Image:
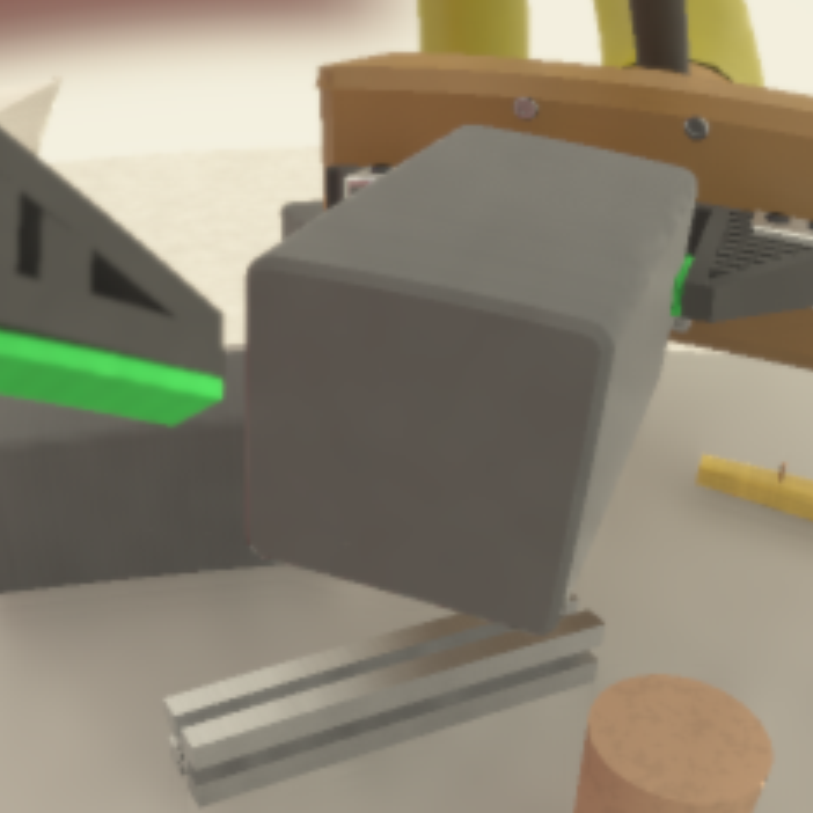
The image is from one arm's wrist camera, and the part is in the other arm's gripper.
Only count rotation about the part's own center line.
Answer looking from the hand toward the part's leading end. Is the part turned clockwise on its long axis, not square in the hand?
no
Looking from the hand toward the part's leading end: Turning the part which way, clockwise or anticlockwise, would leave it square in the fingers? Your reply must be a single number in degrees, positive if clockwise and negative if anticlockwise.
6
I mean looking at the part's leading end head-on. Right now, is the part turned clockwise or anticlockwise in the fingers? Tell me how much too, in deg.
clockwise, 6 degrees
